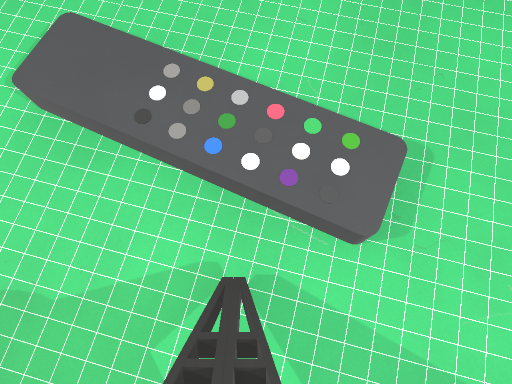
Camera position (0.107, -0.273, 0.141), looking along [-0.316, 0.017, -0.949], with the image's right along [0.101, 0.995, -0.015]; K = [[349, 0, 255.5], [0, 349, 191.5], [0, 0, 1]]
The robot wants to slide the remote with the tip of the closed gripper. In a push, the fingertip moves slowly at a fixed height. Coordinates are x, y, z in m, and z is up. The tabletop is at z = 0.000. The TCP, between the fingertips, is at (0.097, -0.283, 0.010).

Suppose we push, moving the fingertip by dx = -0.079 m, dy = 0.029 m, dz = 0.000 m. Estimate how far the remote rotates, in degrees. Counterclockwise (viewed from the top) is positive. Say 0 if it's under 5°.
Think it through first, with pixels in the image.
The push goes from (234, 283) to (285, 91).
In the image, it goes mostly up.
The center of mass is at (203, 121).
The push's line passes right of the center of mass.
Pushing up, right of the center of mass, turns it counterclockwise.
Answer: 31
